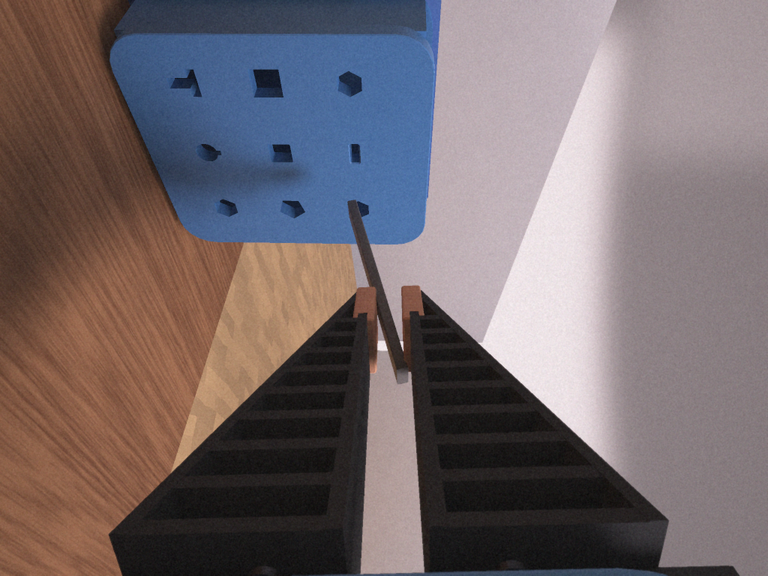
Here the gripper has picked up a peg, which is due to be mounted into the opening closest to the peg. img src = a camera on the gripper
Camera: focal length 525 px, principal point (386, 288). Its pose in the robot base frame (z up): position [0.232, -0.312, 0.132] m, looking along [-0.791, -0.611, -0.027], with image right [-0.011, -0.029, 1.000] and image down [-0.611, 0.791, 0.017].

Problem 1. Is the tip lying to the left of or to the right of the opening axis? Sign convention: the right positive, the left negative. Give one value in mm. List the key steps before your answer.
Tip at (352, 209), opening at (354, 154)
Gap along the axis ≈ 24.6 mm
Pushed straight in, it lands at (356, 168)
Its miss has a component of 3.6 px to the right
Scale that way ≈ 2.4 px/mm
Offset = 3.6 / 2.4 = 1.5 mm
Final answer: 1.5

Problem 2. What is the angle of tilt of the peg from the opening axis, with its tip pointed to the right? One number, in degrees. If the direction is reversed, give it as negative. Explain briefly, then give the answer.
Tip at (352, 209)
50 mm back along its center line: (381, 306)
If it were straight, that would be at (342, 312)
The difference has a component of 38.2 px to the right
At about 2.97 px/mm, that's 38.2 / 2.97 = 12.9 mm
Its back end leans asin(12.9 / 50) = 15° that way, so its tip points to the left
Final answer: -15

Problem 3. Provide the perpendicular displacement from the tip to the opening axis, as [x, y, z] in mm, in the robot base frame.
[7.5, 0.0, -0.5]

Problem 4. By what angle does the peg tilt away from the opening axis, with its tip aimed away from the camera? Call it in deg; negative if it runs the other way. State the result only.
4

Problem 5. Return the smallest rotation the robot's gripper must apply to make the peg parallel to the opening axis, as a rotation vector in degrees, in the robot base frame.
[-15, 0, 2]

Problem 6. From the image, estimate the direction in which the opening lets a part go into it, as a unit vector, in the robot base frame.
[0.00, -1.00, 0.00]

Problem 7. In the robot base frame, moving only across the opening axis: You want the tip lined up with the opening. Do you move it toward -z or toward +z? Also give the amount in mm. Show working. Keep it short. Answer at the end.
Move to the right ≈ -1.5 mm, along [-0.14, 0.00, 0.99]
Move further from the camera ≈ -7.4 mm, along [-0.99, 0.00, -0.14]
z: -1.5 × 0.99 + -7.4 × -0.14 = -0.4 mm
Final answer: -z, 0.4 mm

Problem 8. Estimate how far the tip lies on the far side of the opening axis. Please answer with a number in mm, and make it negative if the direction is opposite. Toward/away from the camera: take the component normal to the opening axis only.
7.4
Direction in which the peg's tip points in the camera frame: [-0.24, -0.75, 0.62]
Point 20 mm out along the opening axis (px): (351, 186)
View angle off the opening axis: 38°
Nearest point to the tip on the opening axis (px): (350, 194)
